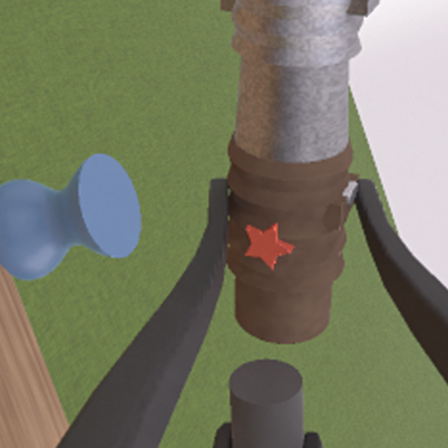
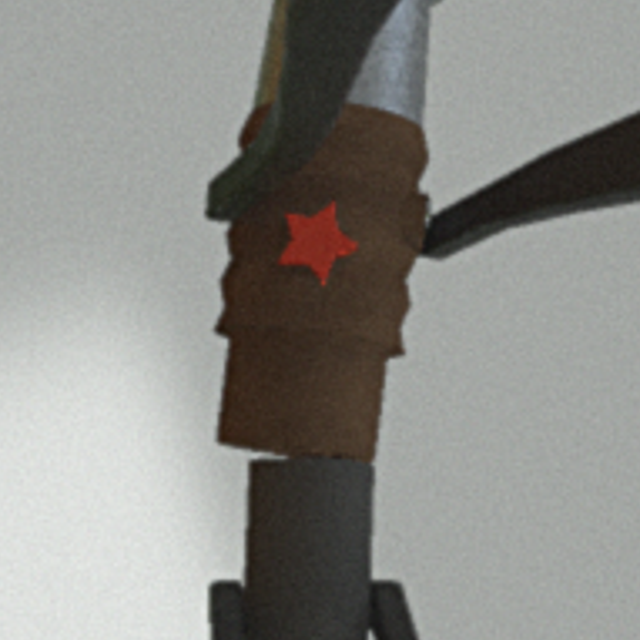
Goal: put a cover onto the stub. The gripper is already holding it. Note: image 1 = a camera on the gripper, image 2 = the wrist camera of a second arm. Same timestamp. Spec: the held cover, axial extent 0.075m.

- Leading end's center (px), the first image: (281, 314)
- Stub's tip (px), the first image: (265, 380)
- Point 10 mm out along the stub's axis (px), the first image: (263, 331)
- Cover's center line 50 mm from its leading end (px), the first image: (294, 65)
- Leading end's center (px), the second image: (294, 453)
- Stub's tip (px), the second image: (311, 464)
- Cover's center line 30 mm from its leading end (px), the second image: (328, 189)
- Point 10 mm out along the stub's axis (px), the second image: (315, 366)
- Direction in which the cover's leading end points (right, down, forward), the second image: [-0.13, 0.99, -0.02]
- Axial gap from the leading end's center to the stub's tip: 3.0 mm
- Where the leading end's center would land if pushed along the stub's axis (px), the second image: (293, 479)
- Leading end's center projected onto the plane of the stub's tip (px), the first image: (282, 327)
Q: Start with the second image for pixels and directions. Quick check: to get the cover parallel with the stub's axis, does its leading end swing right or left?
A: Right
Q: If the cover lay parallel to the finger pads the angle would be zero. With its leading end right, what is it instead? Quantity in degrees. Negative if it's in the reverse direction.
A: -1
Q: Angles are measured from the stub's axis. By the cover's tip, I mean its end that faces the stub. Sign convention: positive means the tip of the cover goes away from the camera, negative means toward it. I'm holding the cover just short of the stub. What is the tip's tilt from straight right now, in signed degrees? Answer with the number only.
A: 3
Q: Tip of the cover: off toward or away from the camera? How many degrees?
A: Away, 3°
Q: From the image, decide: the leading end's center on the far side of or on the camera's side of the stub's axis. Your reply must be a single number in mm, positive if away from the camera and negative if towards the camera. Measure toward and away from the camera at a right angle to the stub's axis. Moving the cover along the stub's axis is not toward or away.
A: 16.4
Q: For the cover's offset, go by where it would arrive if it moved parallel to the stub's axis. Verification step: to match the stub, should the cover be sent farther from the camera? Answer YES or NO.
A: NO
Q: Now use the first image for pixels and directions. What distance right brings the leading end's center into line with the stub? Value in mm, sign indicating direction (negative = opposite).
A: -3.4
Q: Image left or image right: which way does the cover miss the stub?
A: Image right
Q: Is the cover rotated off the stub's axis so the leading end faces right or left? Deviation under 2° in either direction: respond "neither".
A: Left
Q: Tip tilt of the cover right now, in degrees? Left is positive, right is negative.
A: +4°
